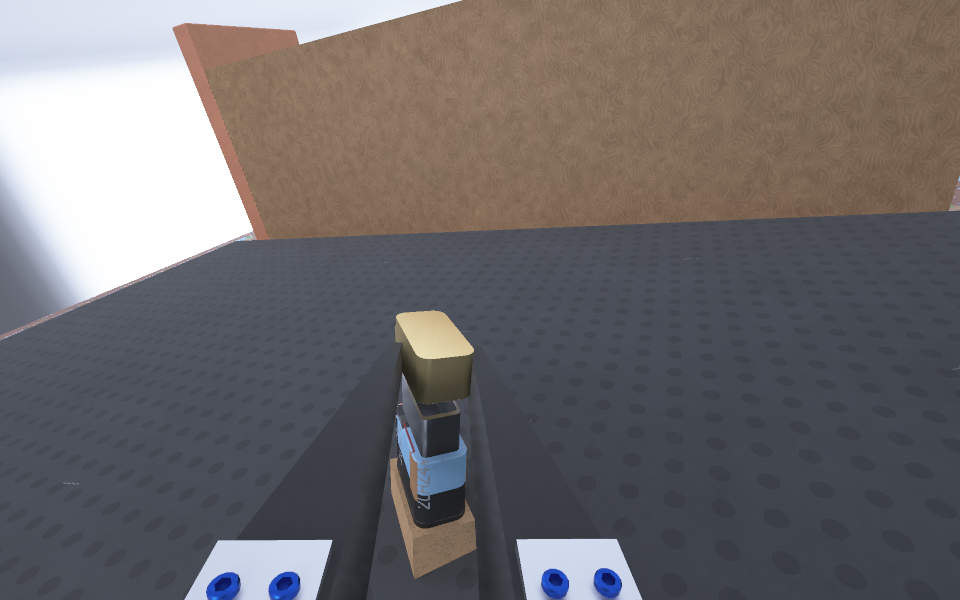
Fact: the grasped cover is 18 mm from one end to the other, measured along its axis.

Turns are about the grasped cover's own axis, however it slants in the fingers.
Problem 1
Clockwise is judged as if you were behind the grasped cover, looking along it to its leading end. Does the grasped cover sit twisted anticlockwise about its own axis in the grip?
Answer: Yes
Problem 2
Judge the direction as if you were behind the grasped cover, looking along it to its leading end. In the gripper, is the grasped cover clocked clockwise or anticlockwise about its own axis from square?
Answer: Anticlockwise
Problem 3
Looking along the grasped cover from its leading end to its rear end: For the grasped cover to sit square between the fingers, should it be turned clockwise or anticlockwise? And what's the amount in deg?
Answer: 17.8 degrees anticlockwise
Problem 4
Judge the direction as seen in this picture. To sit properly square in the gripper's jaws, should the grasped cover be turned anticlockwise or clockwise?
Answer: Clockwise
